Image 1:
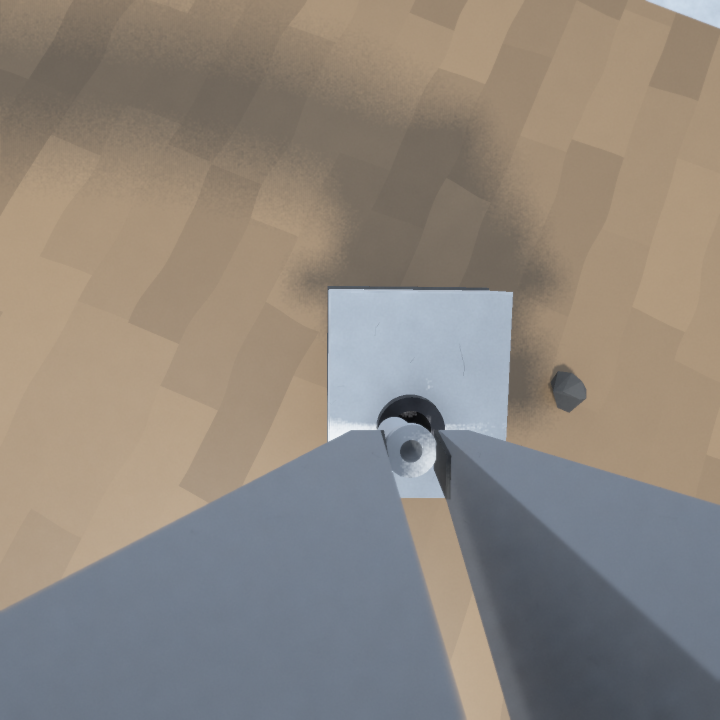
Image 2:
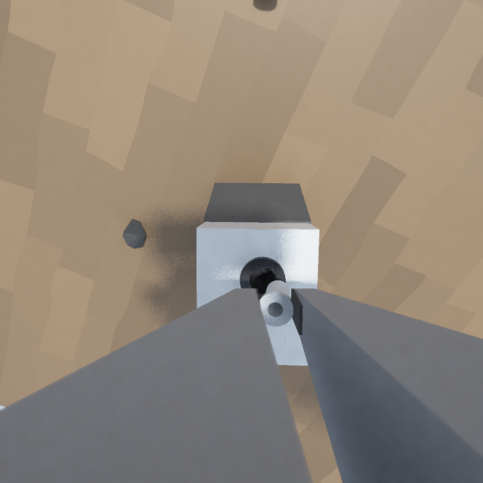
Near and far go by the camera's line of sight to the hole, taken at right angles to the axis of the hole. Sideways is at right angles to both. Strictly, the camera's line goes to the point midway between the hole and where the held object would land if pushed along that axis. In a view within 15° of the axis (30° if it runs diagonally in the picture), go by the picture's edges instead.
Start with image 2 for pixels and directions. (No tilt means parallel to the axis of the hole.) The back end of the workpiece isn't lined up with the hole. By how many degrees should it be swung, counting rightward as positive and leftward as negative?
+7°
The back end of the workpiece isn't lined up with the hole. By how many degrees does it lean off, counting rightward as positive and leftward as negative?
-7°
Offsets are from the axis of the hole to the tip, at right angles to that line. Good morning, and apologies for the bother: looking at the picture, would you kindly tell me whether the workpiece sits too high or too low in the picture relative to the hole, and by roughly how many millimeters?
Too low, by 2 mm
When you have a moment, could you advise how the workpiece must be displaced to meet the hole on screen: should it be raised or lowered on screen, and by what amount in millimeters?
Raised, 2 mm
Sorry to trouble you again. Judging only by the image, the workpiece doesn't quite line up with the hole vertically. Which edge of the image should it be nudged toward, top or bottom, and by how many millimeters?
Top, 2 mm
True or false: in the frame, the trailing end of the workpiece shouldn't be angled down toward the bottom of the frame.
True
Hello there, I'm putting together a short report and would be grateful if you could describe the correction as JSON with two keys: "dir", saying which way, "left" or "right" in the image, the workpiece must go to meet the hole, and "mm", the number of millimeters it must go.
{"dir": "left", "mm": 6}
